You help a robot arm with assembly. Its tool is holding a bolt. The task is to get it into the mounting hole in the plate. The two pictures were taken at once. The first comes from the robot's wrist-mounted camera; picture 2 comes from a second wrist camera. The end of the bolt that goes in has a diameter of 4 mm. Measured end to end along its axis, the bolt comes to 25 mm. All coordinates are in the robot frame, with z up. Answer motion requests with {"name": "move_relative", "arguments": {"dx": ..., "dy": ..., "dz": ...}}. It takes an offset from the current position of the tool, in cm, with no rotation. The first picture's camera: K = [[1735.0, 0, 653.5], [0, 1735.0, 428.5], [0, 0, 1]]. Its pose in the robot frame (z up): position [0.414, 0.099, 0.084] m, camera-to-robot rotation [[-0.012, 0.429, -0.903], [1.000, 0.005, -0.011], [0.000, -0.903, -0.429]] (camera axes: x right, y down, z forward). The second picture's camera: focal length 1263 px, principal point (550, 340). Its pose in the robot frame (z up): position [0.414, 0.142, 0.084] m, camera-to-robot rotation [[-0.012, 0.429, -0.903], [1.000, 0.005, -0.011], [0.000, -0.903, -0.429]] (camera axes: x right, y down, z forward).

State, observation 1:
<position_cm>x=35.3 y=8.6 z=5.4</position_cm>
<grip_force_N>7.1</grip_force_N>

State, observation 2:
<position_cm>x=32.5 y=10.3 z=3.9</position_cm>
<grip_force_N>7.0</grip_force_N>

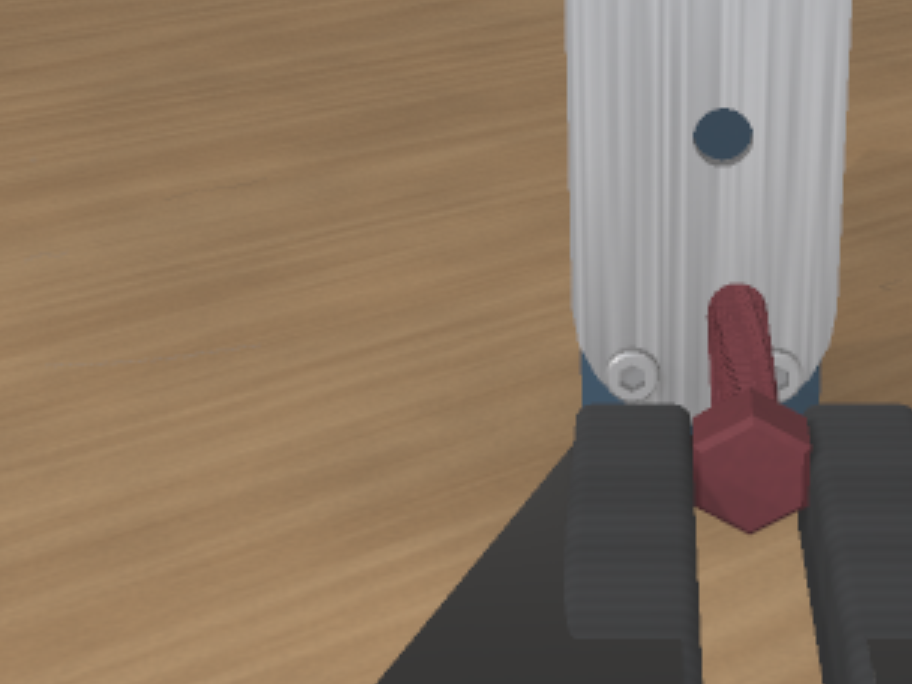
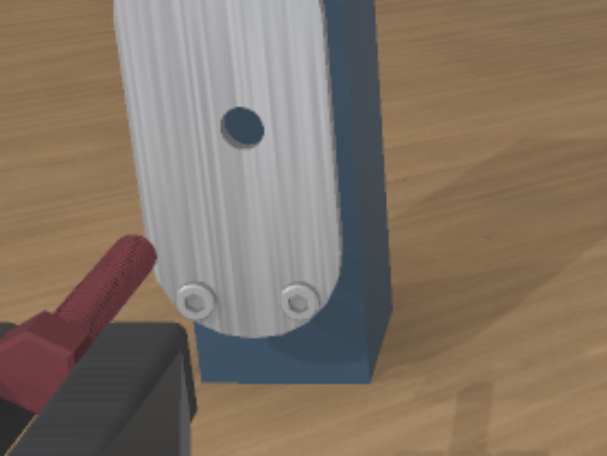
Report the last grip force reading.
7.0 N
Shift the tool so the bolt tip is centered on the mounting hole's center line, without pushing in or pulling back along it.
{"name": "move_relative", "arguments": {"dx": 0.0, "dy": 0.0, "dz": 0.0}}
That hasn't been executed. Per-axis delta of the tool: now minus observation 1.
x=-2.8 y=1.7 z=-1.5
